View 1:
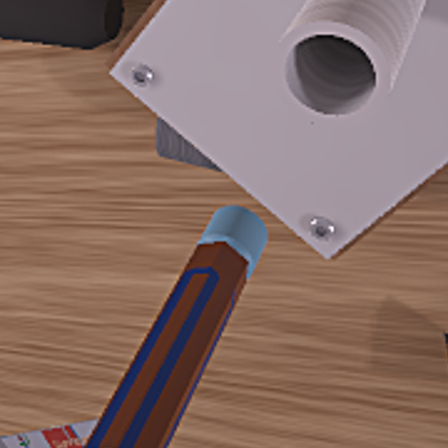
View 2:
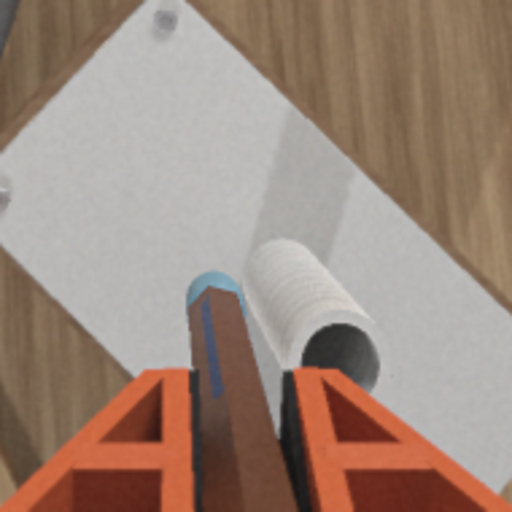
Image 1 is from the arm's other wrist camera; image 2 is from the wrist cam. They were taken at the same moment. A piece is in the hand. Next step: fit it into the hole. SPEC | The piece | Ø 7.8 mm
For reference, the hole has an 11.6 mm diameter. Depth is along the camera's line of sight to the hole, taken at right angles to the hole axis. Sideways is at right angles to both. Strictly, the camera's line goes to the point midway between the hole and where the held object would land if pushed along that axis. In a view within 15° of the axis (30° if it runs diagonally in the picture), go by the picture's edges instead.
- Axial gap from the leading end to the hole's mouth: 8 mm
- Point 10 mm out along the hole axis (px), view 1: (311, 108)
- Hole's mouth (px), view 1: (329, 75)
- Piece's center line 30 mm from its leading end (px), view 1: (160, 381)
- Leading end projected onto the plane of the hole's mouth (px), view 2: (207, 283)

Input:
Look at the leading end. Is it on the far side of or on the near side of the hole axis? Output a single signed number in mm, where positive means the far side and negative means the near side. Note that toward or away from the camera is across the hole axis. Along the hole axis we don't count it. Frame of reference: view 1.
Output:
22

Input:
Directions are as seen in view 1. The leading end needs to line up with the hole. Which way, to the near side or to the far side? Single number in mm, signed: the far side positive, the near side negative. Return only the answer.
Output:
-22
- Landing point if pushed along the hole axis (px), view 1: (258, 195)
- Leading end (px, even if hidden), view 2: (213, 299)
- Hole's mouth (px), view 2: (340, 365)
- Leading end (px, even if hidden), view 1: (242, 224)

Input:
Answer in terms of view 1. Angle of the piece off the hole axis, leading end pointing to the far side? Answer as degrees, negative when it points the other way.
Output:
-4

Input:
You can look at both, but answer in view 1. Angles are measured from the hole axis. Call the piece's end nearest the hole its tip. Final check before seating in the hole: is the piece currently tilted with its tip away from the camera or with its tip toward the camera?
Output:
It is tilted with its tip 4° toward the camera.
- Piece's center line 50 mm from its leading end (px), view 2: (238, 439)
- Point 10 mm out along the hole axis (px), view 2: (357, 390)

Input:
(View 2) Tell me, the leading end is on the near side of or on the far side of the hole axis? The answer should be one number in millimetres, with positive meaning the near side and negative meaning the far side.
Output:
20

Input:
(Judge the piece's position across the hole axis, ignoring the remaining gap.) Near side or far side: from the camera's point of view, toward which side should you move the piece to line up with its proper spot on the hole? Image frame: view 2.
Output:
Far side

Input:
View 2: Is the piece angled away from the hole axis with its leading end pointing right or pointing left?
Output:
Right

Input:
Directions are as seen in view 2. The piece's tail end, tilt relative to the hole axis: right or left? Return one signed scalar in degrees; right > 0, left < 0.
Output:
-3
